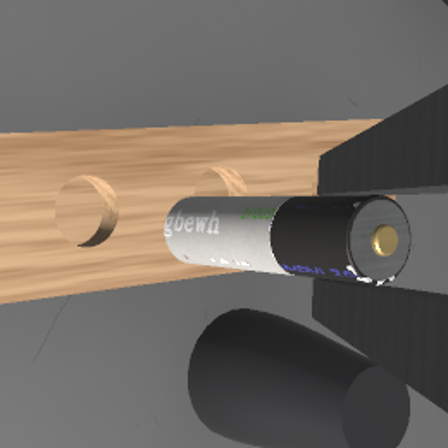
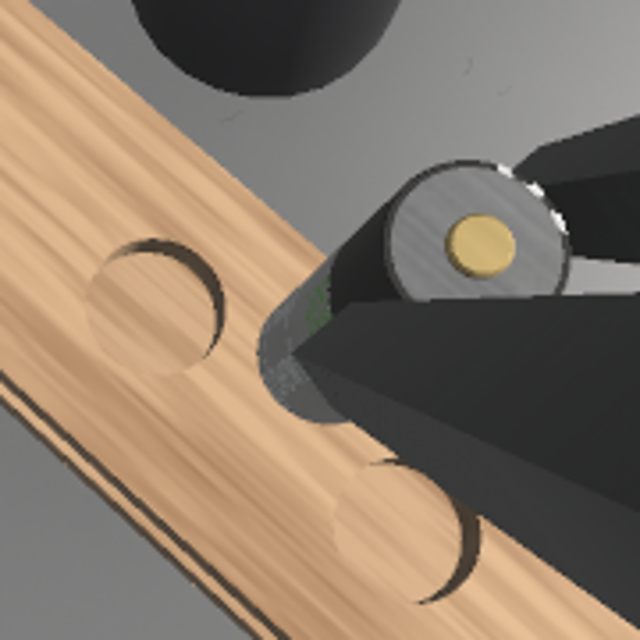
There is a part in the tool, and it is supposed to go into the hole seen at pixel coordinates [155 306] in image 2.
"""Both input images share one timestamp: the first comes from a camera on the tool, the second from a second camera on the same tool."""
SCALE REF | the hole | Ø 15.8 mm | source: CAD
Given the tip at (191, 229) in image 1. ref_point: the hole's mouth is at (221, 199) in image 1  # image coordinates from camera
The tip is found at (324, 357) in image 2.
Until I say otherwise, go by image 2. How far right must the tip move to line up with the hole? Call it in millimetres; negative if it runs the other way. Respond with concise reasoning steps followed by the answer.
Tip at (324, 357), hole at (155, 306)
Gap along the axis ≈ 10.7 mm
Pushed straight in, it lands at (302, 373)
Its miss has a component of 142.8 px right
Scale that way ≈ 9.01 px/mm
Offset = 142.8 / 9.01 = 15.8 mm
=> -15.8

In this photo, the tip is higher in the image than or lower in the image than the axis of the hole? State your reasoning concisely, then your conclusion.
Tip at (324, 357), hole at (155, 306)
Gap along the axis ≈ 10.7 mm
Pushed straight in, it lands at (302, 373)
Its miss has a component of 68.7 px toward the bottom of the picture
Scale that way ≈ 8.8 px/mm
Offset = 68.7 / 8.8 = 7.8 mm
=> Lower
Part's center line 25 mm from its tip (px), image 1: (272, 234)
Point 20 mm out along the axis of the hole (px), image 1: (281, 199)
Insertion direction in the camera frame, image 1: [-0.43, -0.01, 0.90]
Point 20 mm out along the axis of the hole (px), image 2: (181, 267)
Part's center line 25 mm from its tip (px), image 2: (388, 311)
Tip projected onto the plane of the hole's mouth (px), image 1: (162, 228)

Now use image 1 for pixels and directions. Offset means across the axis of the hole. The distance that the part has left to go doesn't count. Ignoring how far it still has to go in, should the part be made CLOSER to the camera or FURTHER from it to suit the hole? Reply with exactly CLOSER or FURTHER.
FURTHER
